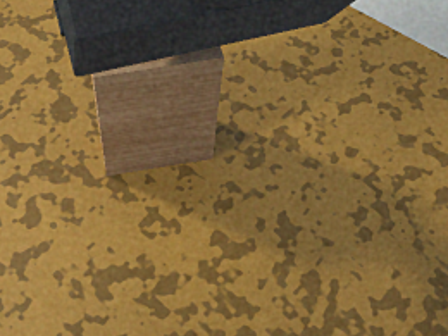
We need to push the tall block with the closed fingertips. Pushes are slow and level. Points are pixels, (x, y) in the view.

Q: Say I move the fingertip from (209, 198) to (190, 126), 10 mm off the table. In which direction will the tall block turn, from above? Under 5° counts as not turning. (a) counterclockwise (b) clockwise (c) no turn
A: a
